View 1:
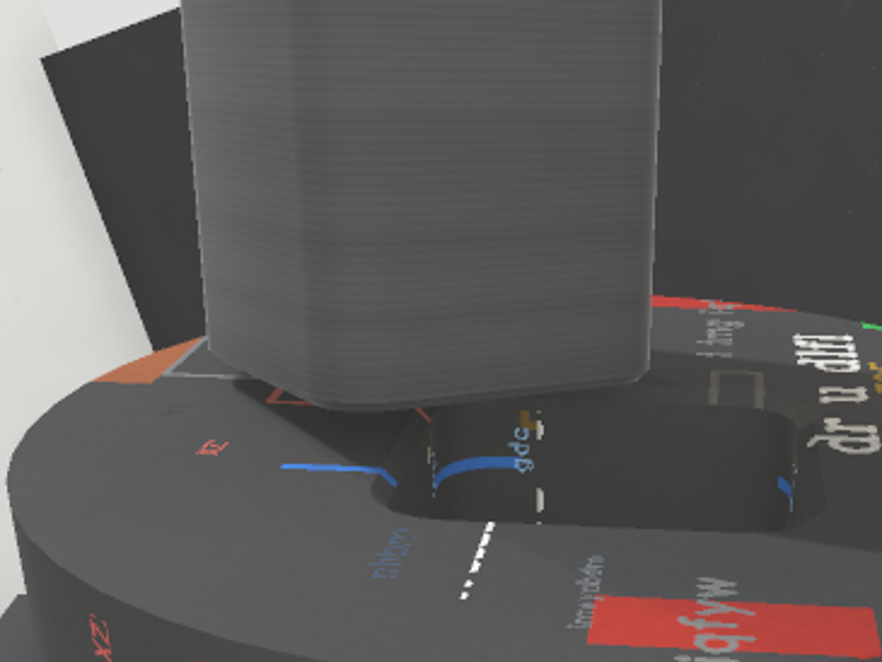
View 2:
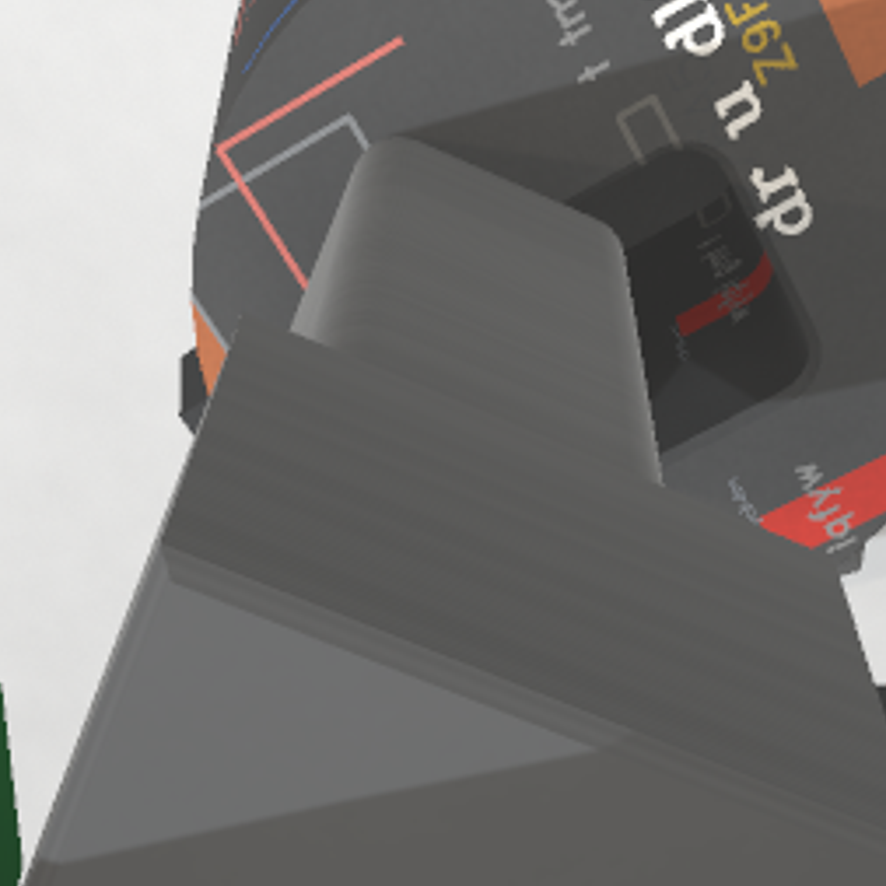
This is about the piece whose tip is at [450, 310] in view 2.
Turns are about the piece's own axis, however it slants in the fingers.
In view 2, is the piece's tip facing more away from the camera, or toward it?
Away

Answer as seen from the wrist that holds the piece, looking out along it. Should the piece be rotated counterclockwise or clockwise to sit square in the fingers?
Counterclockwise

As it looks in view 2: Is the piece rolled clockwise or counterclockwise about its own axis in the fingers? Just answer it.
Clockwise
